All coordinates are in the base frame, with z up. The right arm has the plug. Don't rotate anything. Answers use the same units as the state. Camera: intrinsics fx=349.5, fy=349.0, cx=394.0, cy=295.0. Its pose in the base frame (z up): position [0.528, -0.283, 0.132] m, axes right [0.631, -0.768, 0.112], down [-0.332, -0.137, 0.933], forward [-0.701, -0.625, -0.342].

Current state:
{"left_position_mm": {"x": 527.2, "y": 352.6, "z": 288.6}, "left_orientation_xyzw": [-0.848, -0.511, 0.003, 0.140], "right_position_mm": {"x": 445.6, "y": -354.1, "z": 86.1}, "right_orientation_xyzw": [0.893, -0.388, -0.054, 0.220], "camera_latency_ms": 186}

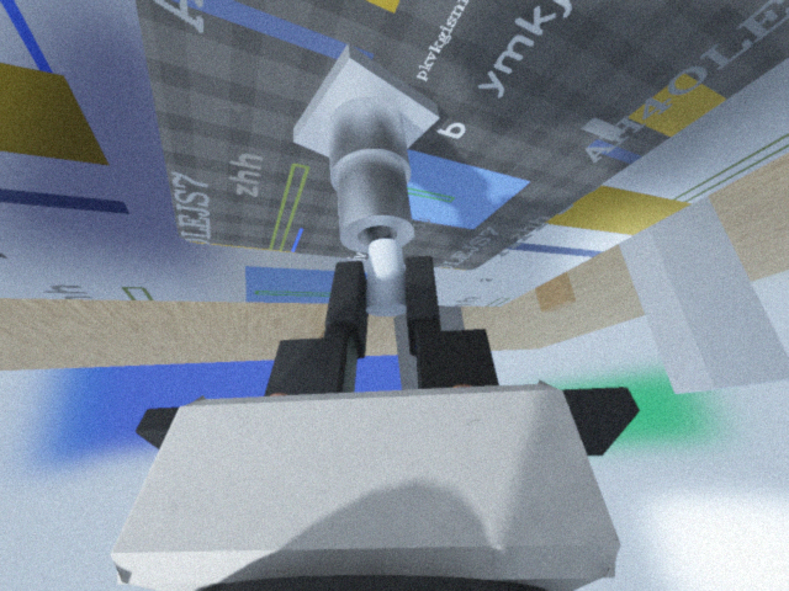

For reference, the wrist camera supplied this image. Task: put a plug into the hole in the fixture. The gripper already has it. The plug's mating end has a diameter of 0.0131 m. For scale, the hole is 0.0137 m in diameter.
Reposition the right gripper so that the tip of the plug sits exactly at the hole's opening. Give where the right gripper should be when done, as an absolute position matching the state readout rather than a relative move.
{"x": 446.4, "y": -350.4, "z": 83.2}

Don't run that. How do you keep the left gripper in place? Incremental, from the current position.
{"x": 0.0, "y": 0.0, "z": 0.0}

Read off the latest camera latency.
186 ms
